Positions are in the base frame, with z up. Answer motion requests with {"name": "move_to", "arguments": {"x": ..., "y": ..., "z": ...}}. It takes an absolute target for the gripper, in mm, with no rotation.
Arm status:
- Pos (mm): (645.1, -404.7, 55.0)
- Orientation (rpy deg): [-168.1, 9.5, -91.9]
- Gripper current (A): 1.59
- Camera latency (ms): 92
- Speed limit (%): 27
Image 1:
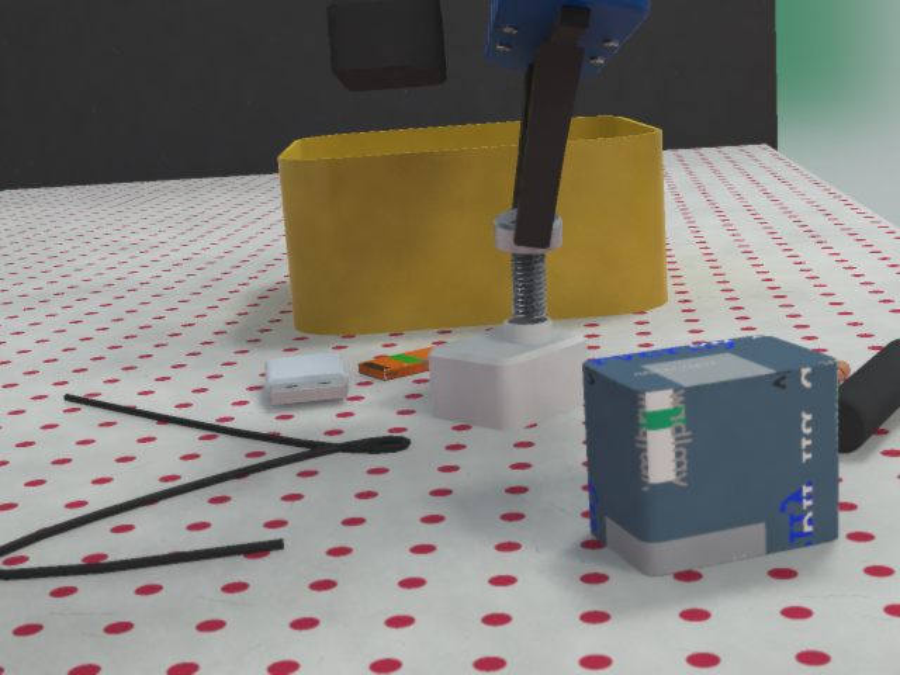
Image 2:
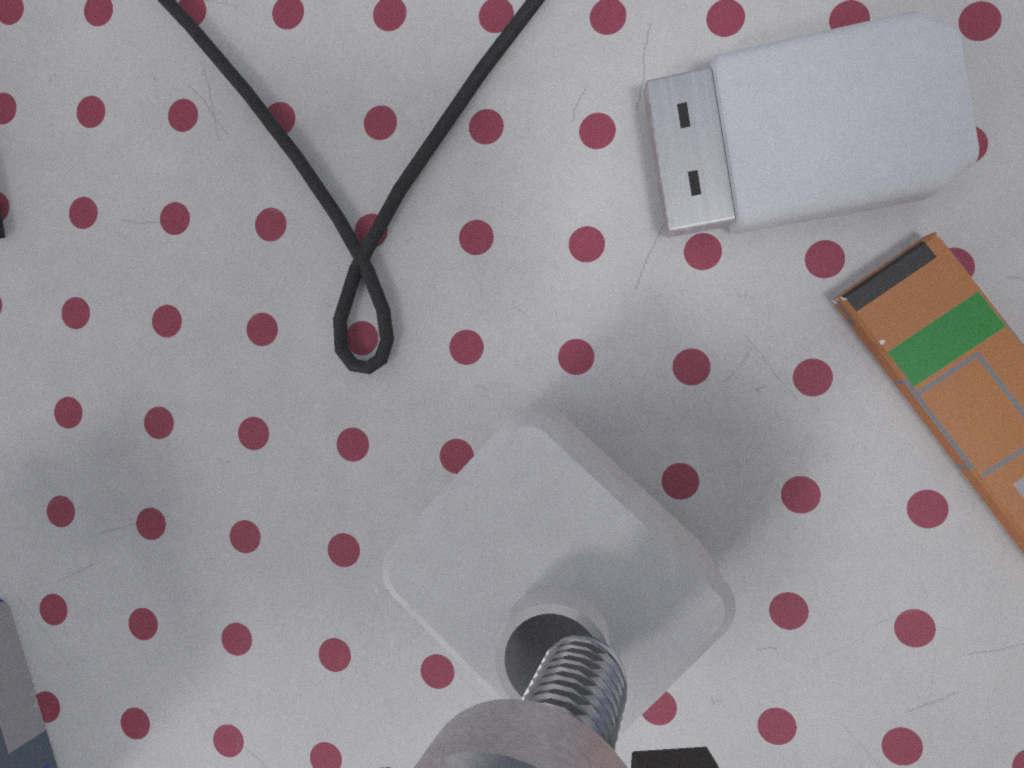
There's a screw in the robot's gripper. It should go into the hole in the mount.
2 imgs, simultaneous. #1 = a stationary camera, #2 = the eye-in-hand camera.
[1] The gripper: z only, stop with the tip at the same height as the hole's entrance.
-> {"name": "move_to", "arguments": {"x": 645.1, "y": -404.7, "z": 53.8}}
